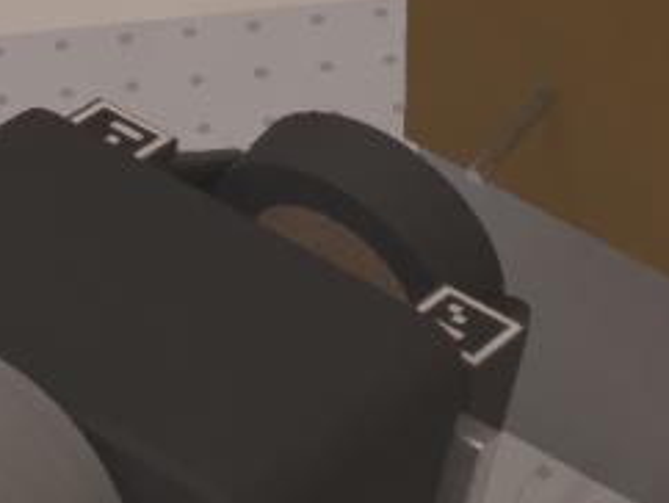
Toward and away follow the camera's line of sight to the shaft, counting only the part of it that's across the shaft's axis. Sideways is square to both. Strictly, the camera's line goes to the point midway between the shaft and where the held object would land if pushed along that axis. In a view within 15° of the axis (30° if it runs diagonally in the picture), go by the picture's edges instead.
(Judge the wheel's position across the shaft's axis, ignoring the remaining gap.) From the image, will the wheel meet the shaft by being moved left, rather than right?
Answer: No
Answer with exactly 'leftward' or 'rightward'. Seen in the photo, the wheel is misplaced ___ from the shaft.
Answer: leftward
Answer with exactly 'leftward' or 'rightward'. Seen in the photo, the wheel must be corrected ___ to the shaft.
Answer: rightward
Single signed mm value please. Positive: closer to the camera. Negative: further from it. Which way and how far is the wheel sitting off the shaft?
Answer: 6.2
